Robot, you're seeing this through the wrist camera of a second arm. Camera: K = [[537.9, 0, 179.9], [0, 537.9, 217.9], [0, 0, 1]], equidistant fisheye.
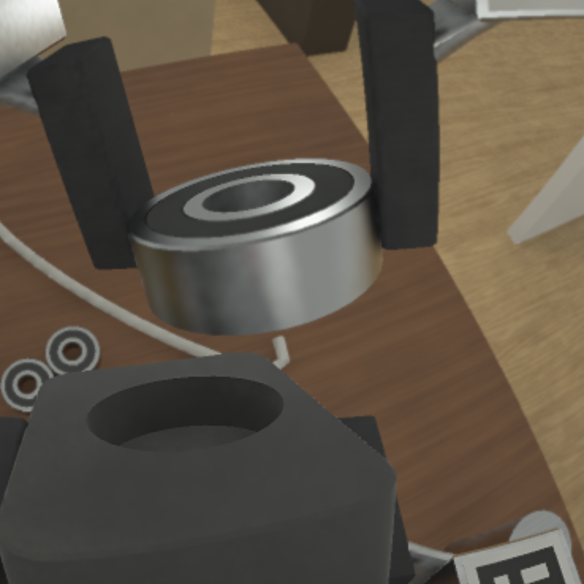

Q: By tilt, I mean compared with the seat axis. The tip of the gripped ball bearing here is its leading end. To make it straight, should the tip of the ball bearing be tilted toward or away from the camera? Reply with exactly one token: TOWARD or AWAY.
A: TOWARD

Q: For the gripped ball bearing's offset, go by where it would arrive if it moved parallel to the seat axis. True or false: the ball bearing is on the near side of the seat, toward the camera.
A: True

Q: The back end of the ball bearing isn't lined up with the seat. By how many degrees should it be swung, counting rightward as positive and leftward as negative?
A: +7.1°

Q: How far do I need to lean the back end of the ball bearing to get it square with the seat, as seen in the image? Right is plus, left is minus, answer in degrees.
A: 7.1°

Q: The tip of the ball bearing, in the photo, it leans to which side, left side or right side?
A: right

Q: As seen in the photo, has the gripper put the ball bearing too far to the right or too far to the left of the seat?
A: It has put it too far to the right.

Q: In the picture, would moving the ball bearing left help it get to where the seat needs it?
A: Yes

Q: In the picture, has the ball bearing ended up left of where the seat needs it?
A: No
